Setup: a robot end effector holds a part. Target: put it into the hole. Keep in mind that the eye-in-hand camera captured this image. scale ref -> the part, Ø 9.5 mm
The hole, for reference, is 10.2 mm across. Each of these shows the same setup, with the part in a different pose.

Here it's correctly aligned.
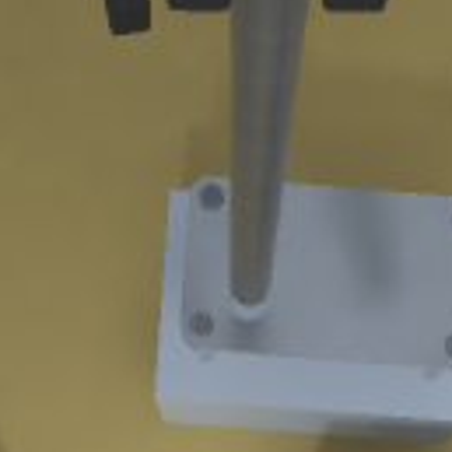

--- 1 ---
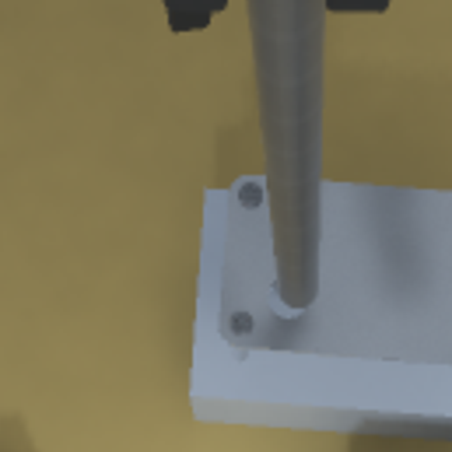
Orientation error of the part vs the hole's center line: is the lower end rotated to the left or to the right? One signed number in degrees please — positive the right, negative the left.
+5

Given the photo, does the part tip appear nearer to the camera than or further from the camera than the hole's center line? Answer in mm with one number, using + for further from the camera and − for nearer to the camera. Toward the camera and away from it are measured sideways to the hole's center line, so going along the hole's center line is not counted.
-0.6

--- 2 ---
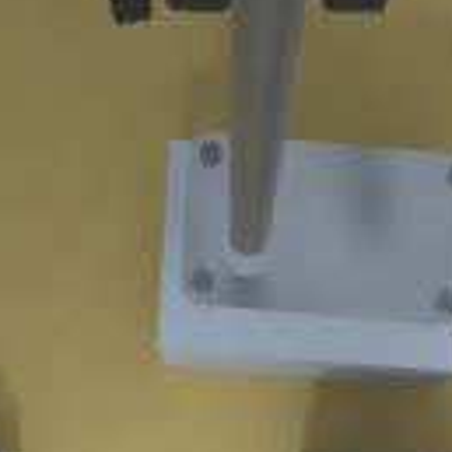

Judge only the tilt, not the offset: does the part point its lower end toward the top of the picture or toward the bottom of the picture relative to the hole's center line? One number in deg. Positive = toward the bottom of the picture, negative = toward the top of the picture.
0

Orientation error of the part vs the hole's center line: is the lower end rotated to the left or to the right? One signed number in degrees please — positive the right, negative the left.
0

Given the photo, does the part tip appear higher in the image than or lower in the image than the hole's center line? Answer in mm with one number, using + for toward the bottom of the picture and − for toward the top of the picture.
-0.1

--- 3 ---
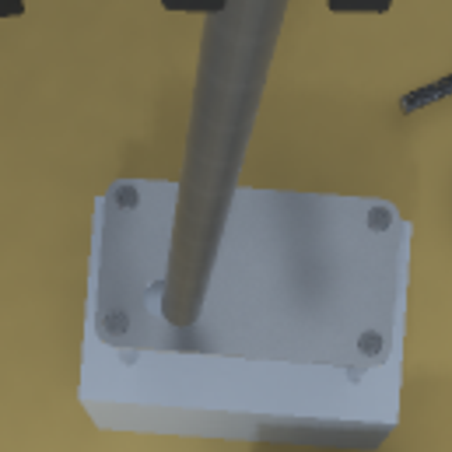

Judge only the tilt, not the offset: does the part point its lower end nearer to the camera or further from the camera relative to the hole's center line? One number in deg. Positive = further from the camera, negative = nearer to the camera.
+1

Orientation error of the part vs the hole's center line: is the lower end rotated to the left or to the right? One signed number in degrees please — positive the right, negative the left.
-7

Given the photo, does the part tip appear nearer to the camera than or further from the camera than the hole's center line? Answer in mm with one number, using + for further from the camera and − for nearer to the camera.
-7.6

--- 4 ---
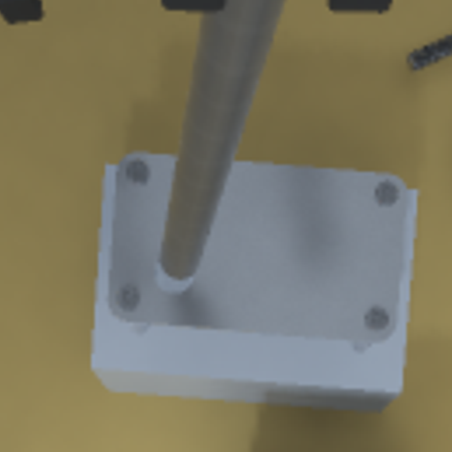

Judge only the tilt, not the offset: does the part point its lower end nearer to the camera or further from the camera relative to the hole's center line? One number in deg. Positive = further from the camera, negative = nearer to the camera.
+2

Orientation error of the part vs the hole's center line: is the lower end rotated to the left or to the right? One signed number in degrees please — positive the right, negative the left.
-7

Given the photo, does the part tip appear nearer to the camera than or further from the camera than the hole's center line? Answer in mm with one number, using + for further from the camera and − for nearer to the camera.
-2.7

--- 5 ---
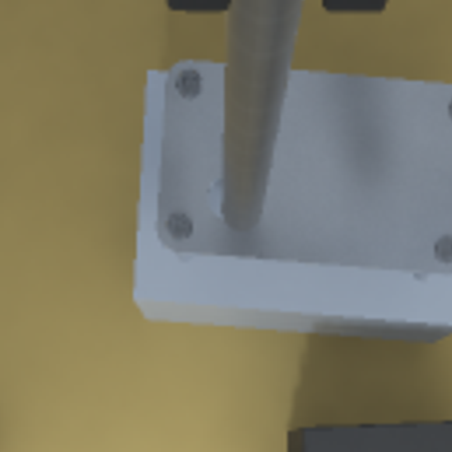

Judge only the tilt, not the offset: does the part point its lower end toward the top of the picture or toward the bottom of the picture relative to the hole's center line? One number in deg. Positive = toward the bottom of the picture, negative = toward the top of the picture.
0

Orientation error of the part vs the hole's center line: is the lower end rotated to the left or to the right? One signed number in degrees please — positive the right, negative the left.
-1

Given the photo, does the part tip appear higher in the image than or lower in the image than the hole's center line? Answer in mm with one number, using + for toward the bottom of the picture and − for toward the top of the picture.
+2.8

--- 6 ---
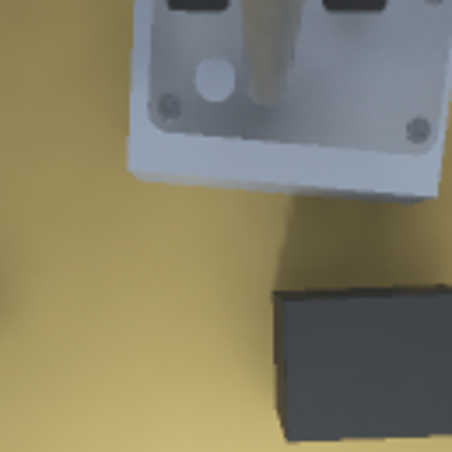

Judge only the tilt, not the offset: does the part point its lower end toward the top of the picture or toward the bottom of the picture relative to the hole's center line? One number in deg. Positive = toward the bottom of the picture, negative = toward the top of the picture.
-1

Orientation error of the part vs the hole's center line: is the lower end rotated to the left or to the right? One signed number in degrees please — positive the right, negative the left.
+2

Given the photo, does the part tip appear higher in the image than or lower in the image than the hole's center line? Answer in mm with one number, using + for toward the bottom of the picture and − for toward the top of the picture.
+4.8
